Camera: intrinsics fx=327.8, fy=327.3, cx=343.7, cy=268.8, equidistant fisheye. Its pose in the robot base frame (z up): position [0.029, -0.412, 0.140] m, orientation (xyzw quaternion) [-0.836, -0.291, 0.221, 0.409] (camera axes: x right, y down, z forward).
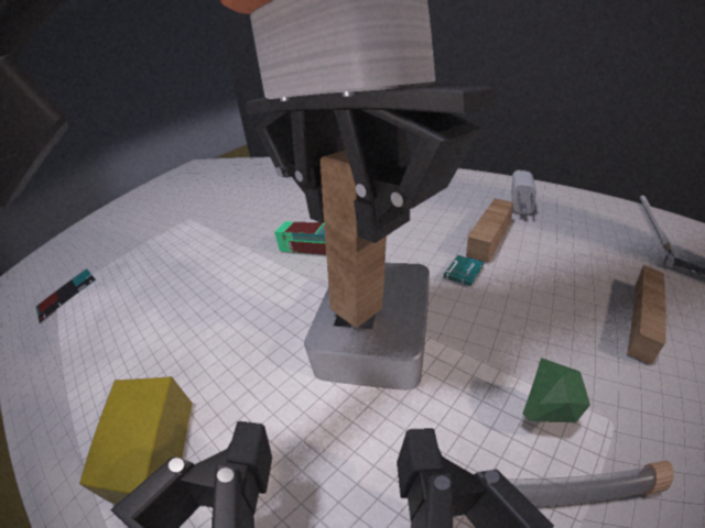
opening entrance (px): [356, 314]
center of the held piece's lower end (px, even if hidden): [356, 310]
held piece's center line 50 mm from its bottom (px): [355, 223]
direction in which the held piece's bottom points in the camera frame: [0.02, 0.80, 0.60]
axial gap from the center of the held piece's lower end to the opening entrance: 3 mm
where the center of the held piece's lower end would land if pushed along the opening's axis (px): [356, 314]
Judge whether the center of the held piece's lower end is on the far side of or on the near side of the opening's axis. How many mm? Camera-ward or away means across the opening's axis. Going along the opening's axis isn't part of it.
0 mm
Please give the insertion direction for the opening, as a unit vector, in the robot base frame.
[0.00, 0.00, -1.00]
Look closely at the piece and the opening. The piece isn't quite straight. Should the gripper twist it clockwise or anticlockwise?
anticlockwise
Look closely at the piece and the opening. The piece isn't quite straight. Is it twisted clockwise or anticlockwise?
clockwise
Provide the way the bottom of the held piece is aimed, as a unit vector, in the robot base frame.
[-0.10, -0.05, -0.99]
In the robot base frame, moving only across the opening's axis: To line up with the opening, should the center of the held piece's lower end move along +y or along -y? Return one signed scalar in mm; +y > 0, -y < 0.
0
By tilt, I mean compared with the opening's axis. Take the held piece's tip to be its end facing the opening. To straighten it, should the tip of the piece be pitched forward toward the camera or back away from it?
The tip should be pitched forward toward the camera.
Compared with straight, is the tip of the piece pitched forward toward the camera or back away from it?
The tip is pitched back away from the camera.
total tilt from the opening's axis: 6°
